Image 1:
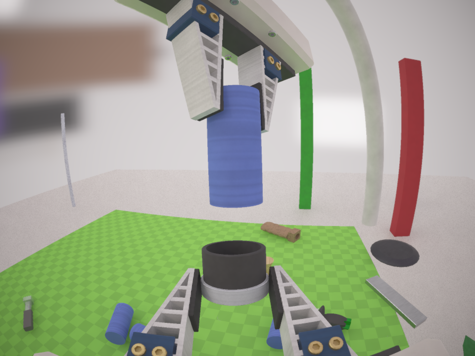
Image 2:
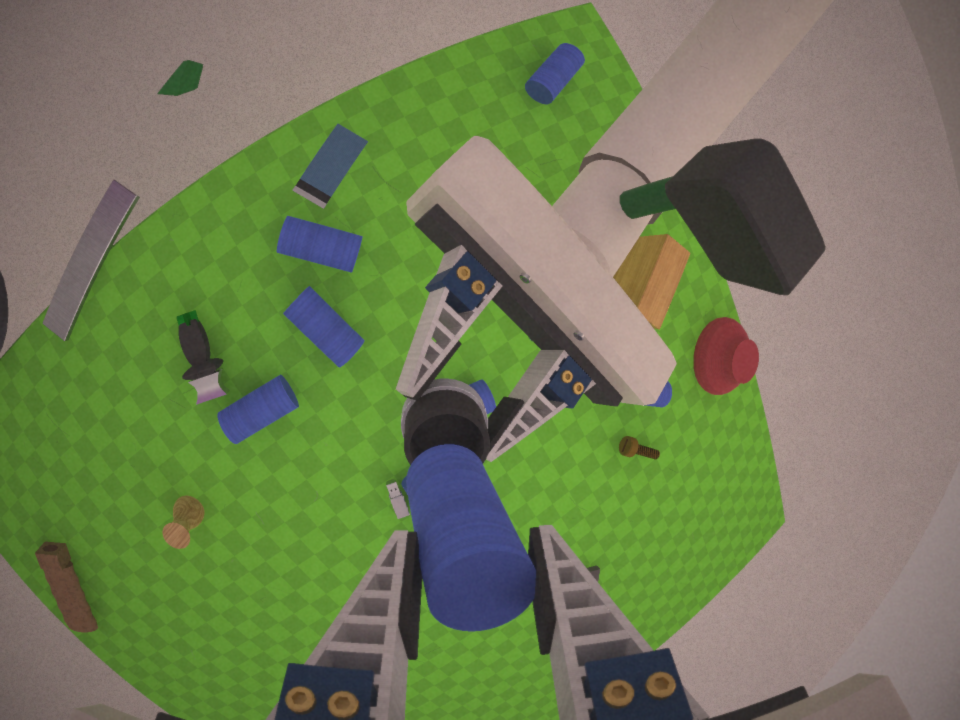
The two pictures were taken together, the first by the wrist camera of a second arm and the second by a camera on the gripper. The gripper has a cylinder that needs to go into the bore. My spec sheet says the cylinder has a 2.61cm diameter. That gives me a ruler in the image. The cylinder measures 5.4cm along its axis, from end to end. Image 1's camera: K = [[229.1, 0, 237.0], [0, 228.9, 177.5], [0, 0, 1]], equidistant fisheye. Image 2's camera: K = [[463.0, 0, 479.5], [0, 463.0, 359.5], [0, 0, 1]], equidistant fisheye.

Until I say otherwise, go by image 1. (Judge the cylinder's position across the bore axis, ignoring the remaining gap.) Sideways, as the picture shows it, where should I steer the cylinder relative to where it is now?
Further left

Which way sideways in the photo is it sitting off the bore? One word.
right

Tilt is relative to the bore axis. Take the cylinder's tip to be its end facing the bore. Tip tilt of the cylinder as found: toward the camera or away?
As found, the tip is tilted 7.6° away from the camera.

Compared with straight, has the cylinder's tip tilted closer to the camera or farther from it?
Farther from the camera.
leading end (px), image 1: (236, 202)
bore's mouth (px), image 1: (233, 247)
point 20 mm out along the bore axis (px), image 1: (232, 207)
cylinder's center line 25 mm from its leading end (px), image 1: (234, 151)
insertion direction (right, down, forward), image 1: [0.03, 1.00, -0.05]
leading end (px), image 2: (446, 480)
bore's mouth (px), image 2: (447, 447)
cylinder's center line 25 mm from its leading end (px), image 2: (460, 524)
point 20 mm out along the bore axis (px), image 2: (450, 478)
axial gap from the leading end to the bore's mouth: 22.5 mm
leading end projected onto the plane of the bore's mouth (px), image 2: (442, 444)
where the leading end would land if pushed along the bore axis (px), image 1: (237, 246)

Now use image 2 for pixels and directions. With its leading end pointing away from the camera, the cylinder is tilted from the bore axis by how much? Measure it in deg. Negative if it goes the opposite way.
+4.7

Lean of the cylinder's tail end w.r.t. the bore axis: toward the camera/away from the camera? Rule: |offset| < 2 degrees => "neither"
toward
